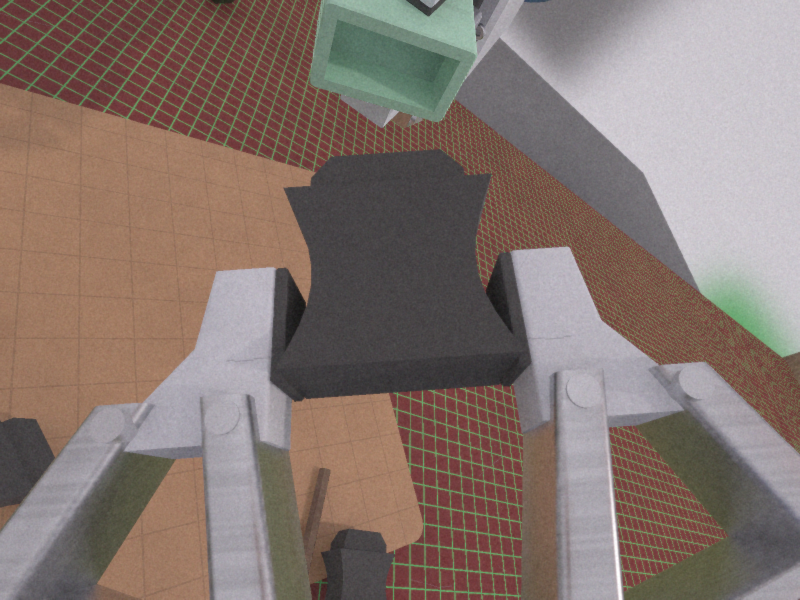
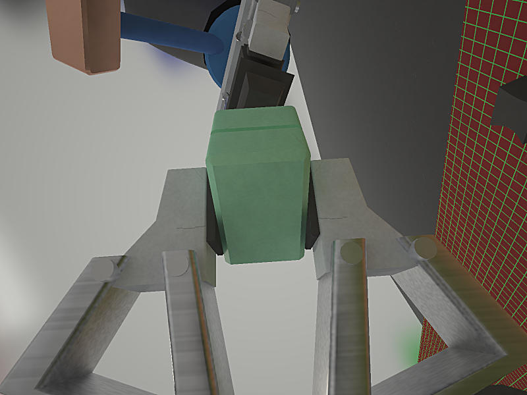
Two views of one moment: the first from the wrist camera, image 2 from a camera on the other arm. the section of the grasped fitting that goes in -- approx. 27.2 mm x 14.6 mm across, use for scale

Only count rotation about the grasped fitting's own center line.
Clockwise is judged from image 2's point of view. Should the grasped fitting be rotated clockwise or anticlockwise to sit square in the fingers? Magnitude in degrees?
0.0°
